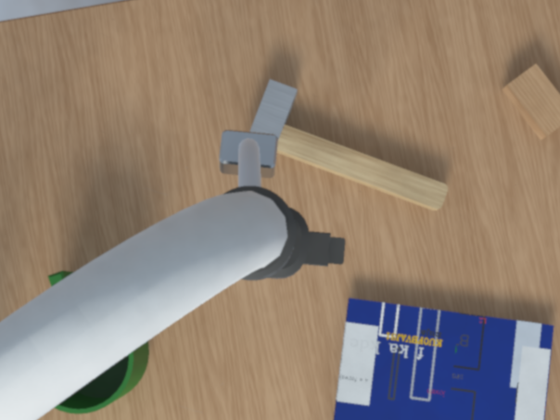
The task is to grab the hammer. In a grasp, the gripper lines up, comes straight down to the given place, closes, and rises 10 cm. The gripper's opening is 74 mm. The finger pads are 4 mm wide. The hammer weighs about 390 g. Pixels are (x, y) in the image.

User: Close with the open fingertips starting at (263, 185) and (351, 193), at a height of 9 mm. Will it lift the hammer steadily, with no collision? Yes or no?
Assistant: No
